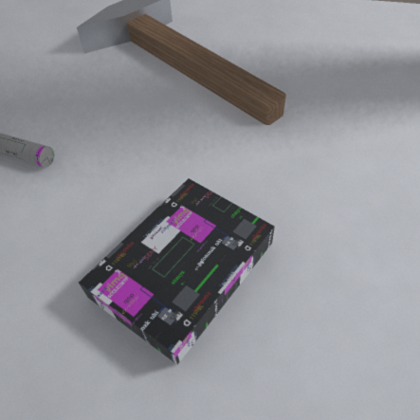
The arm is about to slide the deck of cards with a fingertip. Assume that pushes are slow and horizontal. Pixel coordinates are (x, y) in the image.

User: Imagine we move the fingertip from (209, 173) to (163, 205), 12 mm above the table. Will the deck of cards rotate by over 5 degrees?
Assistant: Yes.
